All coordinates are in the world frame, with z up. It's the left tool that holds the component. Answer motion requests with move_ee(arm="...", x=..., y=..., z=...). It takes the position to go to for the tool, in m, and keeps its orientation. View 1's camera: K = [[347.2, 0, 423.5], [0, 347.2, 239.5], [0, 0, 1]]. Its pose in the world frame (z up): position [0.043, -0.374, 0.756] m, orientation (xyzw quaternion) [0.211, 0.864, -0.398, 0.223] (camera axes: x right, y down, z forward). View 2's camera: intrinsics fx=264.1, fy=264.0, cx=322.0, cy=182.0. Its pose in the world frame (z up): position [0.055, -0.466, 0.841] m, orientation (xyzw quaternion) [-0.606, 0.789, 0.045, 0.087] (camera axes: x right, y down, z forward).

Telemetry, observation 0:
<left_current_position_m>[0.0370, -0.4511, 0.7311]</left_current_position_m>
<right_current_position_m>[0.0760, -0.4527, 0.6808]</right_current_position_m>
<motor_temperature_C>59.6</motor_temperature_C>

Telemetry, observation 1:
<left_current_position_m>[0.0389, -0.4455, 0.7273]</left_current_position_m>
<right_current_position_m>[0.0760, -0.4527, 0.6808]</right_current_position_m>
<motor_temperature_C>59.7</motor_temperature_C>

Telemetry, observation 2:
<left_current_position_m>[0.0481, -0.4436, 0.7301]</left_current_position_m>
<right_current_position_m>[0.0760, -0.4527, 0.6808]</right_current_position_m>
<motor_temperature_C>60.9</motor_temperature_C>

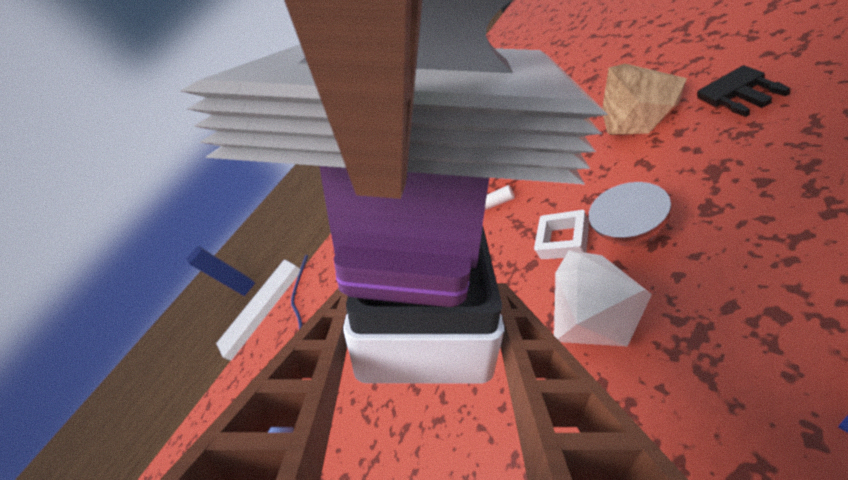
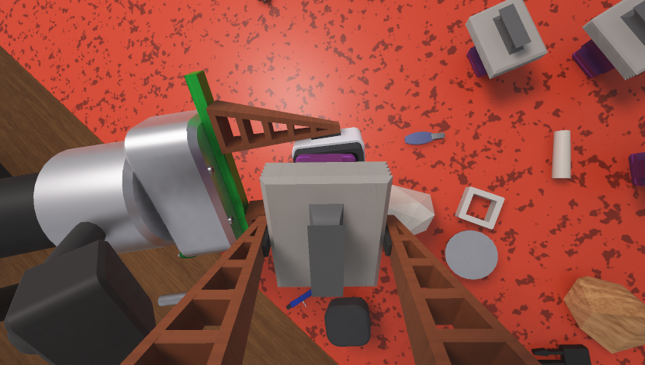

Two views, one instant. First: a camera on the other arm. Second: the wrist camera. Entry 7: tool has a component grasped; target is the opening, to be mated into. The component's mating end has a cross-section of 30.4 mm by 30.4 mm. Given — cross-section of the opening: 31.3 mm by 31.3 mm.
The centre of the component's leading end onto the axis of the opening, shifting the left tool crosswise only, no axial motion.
move_ee(arm="left", x=0.0446, y=-0.4453, z=0.7277)
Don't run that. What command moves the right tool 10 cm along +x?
move_ee(arm="right", x=0.1760, y=-0.4527, z=0.6808)
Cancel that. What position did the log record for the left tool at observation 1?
[0.0389, -0.4455, 0.7273]
